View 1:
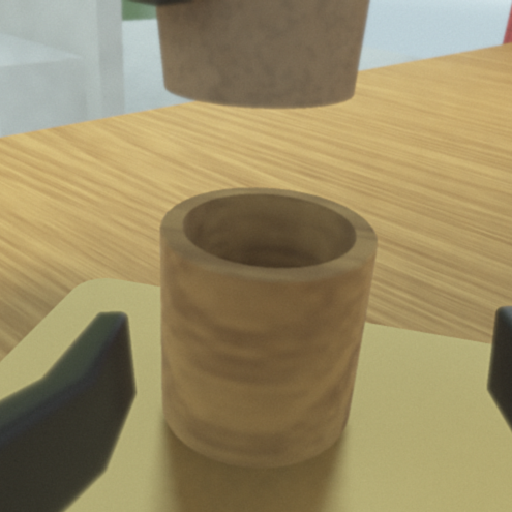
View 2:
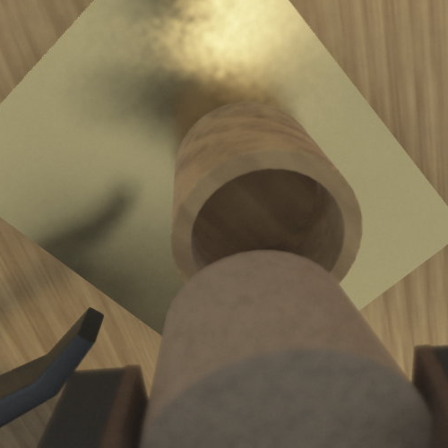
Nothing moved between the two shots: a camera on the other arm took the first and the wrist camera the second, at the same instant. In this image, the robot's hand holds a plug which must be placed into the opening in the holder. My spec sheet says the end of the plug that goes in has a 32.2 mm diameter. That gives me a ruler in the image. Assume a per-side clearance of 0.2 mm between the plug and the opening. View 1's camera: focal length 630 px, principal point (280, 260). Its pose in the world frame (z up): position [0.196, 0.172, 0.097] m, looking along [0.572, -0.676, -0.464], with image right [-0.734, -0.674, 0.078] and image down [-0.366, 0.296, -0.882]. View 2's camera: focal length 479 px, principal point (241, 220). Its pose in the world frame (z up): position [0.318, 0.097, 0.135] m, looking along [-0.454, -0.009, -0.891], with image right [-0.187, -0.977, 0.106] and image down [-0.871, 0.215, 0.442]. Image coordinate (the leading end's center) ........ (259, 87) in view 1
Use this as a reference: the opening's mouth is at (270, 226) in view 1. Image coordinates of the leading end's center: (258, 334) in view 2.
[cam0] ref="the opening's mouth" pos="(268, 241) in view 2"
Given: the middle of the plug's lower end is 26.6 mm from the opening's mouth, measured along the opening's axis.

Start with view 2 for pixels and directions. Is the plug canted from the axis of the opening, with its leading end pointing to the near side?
no
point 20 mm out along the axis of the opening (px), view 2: (286, 297)
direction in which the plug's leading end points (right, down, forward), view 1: [-0.05, 0.90, 0.43]
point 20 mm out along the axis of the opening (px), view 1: (278, 121)
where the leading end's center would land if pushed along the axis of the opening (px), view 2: (241, 251)

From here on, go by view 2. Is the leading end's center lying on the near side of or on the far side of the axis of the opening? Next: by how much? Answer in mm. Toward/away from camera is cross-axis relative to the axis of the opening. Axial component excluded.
1 mm to the far side

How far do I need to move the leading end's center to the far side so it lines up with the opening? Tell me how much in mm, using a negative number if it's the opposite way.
-1
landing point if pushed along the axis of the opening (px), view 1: (250, 236)
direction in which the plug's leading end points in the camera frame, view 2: [-0.10, -0.40, 0.91]
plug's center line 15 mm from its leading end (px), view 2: (274, 403)

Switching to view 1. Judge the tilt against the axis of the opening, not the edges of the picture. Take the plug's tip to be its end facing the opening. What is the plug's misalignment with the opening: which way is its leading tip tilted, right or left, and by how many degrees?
Right, 1.8 degrees

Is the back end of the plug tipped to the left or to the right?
left
